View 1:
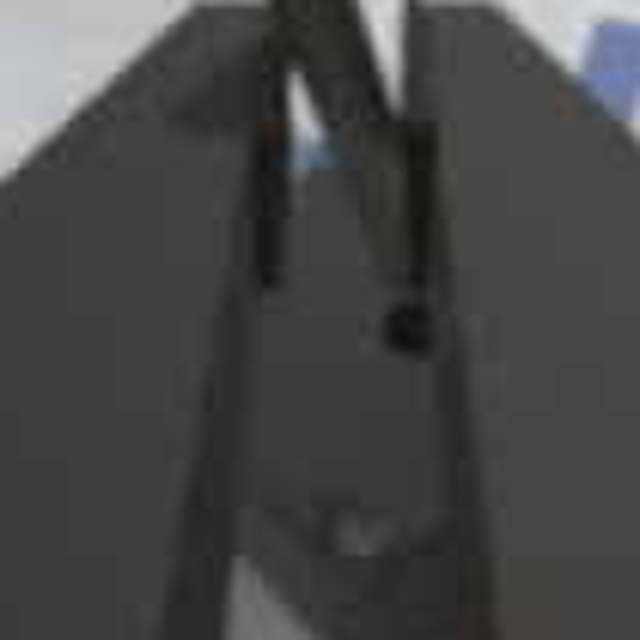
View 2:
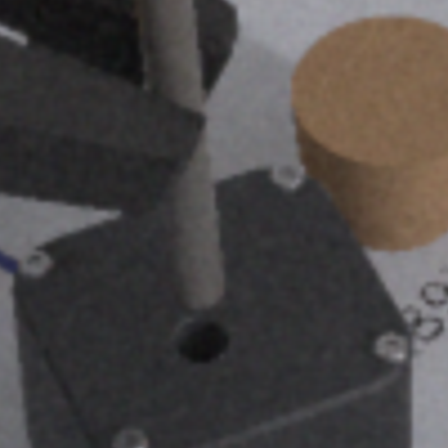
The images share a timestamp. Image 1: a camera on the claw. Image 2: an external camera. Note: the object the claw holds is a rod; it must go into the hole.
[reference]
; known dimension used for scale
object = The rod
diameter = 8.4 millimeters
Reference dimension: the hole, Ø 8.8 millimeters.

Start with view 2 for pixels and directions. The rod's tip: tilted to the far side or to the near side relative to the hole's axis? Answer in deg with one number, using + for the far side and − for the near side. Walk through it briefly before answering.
If it were straight, the rod would be seen about 39° from end-on
It's seen about 49° from end-on
Its top leans 49 - 39 = 10° to the far side, so its tip points to the near side
So: -10
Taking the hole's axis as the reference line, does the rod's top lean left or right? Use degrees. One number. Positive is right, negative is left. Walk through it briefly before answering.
Tip at (198, 290)
50 mm back along its center line: (169, 42)
If it were straight, that would be at (188, 78)
The difference has a component of 18.2 px left
At about 6.68 px/mm, that's 18.2 / 6.68 = 2.7 mm
Its top leans asin(2.7 / 50) = 3° that way, so its tip points right
So: -3
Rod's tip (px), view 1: (411, 272)
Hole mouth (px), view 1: (416, 328)
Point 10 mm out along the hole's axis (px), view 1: (412, 283)
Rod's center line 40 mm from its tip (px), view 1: (341, 76)
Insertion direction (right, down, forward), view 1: [0.07, 0.75, 0.66]
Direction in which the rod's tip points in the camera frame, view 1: [0.21, 0.66, 0.72]
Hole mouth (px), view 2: (200, 339)
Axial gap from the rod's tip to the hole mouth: 12.5 mm
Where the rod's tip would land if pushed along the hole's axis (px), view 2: (200, 339)
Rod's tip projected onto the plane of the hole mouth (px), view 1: (415, 328)
